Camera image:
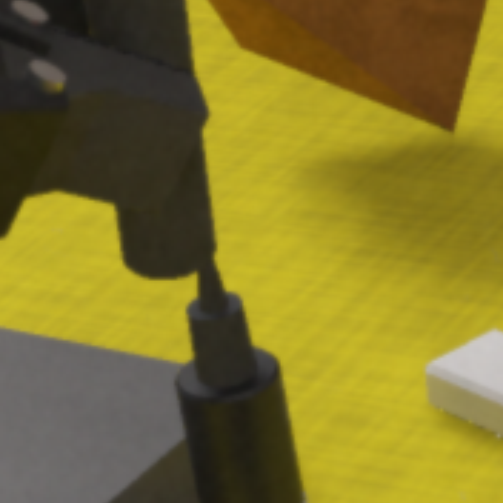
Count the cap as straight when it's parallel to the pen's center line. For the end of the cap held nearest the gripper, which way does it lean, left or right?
right
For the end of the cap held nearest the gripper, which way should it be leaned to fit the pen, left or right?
left
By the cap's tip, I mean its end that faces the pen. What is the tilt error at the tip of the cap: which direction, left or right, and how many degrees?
Left, 3°
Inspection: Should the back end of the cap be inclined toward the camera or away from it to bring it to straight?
The back end should be inclined 8° away from the camera.
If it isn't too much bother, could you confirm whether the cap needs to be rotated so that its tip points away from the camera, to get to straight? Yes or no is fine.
No
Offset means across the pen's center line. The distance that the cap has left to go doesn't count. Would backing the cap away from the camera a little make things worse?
Yes
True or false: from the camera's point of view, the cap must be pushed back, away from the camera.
False
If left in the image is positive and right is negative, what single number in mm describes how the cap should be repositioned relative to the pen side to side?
-4.4 mm
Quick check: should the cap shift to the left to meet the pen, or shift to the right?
It should shift to the right.
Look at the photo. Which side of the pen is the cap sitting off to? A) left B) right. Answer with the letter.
A
